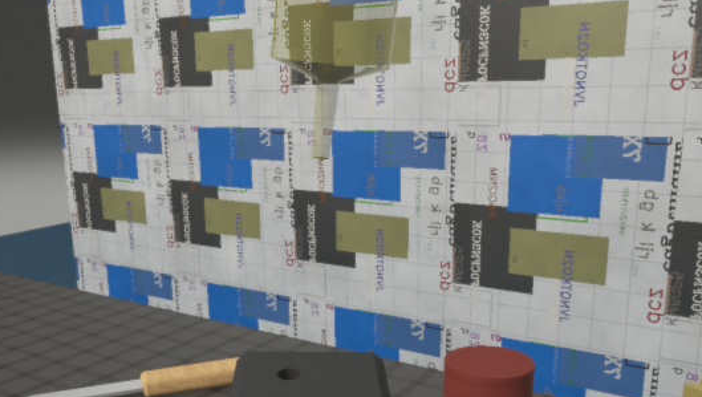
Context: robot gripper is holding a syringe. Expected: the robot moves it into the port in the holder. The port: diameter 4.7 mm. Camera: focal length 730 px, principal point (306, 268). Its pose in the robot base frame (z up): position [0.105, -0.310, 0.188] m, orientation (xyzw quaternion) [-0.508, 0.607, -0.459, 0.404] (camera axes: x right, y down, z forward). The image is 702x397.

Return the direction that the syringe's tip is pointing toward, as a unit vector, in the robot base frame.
[0.05, 0.12, -0.99]
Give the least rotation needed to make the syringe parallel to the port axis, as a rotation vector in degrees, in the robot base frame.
[-6, -3, -1]
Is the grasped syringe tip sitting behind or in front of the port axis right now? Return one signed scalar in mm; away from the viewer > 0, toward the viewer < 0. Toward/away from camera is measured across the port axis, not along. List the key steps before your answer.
Tip at (320, 157), port at (288, 374)
Gap along the axis ≈ 42.2 mm
Pushed straight in, it lands at (318, 365)
Its miss has a component of 8.2 px away from the viewer
Scale that way ≈ 2.42 px/mm
Offset = 8.2 / 2.42 = 3.4 mm
Answer: +3.4
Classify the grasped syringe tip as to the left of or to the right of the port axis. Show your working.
Tip at (320, 157), port at (288, 374)
Gap along the axis ≈ 42.2 mm
Pushed straight in, it lands at (318, 365)
Its miss has a component of 29.8 px to the right
Scale that way ≈ 5.03 px/mm
Offset = 29.8 / 5.03 = 5.9 mm
Answer: Right
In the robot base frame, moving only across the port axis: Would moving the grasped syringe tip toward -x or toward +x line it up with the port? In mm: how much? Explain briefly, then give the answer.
Move to the right ≈ -5.9 mm, along [-0.15, -0.99, -0.02]
Move away from the viewer ≈ -3.4 mm, along [0.98, -0.16, 0.10]
x: -5.9 × -0.15 + -3.4 × 0.98 = -2.4 mm
Answer: -x, 2.4 mm
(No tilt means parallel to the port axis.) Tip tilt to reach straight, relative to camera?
4° away from the camera.
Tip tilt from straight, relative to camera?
4° toward the camera.
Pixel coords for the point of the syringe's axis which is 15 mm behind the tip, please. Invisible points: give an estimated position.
(329, 72)
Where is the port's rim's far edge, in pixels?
(288, 368)
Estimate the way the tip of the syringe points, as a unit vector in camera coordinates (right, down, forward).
[-0.10, 0.96, 0.28]
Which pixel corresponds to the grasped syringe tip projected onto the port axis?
(287, 161)
